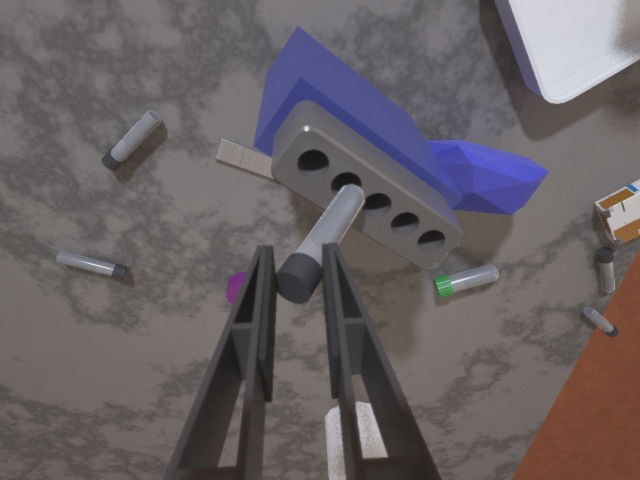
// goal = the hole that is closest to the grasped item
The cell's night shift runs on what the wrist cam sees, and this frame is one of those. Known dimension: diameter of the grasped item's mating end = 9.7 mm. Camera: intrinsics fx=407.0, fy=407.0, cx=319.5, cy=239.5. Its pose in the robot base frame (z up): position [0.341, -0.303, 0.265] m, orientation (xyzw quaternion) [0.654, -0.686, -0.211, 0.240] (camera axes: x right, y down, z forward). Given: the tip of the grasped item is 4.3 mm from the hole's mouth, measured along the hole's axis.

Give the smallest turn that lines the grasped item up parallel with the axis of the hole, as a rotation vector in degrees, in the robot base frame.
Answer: [27, 2, 0]
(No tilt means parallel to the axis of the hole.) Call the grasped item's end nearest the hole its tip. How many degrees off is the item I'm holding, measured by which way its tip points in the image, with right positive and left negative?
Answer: 26.4°
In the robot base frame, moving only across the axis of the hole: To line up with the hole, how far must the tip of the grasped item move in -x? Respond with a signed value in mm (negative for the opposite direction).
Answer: -1
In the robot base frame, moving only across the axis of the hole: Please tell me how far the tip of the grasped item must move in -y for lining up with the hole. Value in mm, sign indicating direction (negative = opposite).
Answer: -2
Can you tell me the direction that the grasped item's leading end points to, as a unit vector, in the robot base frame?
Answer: [0.03, -0.45, -0.89]
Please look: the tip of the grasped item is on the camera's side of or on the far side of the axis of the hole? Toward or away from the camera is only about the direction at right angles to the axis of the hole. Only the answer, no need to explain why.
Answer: far side
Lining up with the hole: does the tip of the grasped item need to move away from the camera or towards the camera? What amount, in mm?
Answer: towards, 2 mm
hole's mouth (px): (346, 186)
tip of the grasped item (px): (353, 195)
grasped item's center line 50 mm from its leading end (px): (291, 287)
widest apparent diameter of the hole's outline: 31 px
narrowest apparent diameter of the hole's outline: 27 px
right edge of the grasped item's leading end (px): (364, 195)
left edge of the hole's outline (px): (331, 189)
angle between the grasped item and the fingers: 26.6 degrees
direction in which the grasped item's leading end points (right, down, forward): [0.40, -0.59, 0.70]
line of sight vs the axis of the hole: 30.3 degrees
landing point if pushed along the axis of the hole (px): (351, 189)
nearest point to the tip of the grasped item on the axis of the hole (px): (347, 191)
